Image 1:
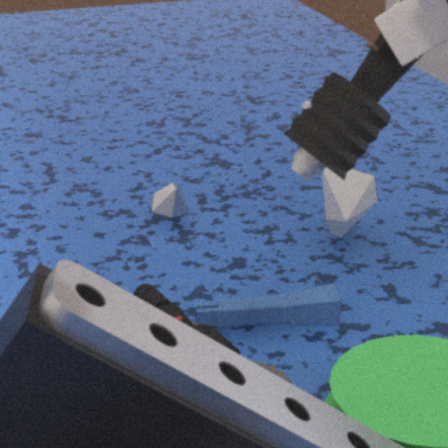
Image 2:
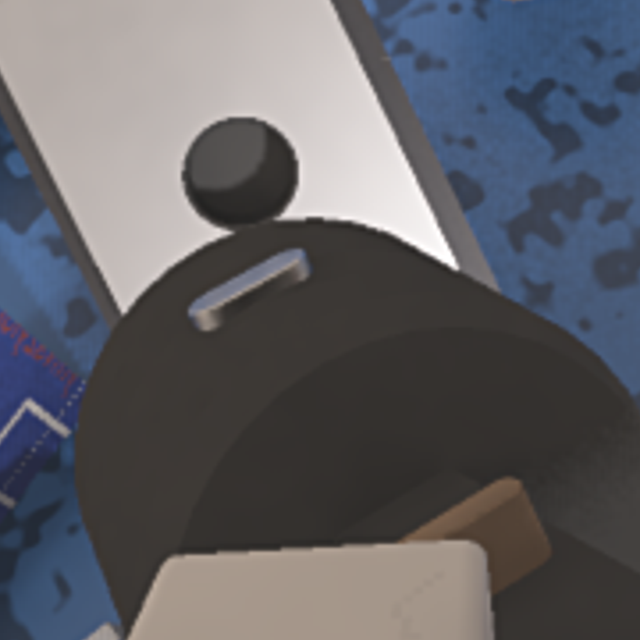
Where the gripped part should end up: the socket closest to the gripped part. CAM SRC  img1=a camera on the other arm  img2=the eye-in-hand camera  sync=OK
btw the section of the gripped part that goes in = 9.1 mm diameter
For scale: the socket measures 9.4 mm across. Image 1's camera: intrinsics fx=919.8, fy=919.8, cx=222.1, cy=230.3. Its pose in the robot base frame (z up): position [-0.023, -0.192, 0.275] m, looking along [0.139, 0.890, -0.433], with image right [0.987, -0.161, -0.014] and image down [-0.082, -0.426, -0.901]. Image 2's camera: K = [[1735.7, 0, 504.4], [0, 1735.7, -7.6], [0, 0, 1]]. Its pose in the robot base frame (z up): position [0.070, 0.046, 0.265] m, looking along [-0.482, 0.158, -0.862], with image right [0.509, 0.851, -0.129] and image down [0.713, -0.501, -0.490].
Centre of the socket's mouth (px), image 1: (163, 334)
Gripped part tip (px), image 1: (299, 174)
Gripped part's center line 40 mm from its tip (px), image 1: (389, 58)
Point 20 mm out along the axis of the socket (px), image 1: (201, 286)
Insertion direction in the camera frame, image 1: [-0.57, 0.75, 0.32]
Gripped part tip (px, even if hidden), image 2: (272, 406)
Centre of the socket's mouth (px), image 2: (240, 174)
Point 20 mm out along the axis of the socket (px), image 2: (239, 213)
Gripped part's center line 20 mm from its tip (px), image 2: (378, 526)
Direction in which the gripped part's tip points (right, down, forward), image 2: [-0.34, -0.03, 0.94]
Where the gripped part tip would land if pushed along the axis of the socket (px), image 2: (262, 202)
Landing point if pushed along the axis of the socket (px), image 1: (172, 338)
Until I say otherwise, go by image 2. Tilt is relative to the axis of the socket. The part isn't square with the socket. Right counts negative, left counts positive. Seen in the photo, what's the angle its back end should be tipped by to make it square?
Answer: 12°
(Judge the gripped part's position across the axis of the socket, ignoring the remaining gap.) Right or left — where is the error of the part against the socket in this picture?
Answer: Right
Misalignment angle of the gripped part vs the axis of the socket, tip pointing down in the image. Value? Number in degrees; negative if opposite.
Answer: +1
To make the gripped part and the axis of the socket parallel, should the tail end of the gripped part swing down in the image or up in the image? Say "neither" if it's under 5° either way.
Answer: neither
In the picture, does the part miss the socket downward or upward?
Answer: It misses downward in the picture.
